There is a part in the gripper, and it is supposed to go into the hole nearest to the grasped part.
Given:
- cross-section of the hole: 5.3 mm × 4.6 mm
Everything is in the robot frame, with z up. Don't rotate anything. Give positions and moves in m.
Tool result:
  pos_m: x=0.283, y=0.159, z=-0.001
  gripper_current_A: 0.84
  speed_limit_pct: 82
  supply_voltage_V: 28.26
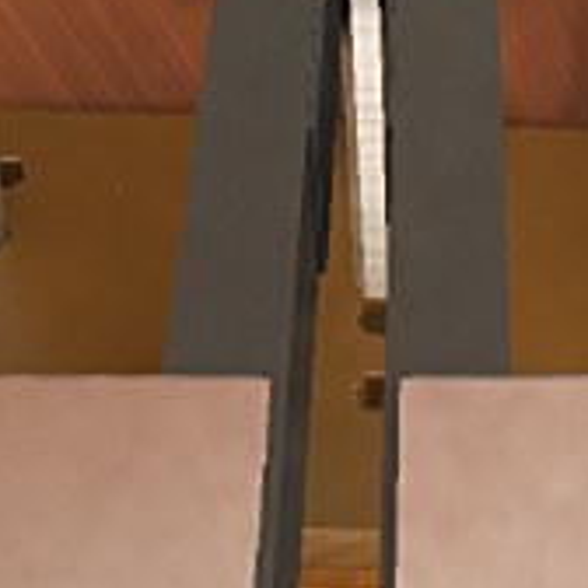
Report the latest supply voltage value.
28.26 V
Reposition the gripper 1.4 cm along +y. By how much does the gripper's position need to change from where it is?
x=0.000, y=0.014, z=0.000
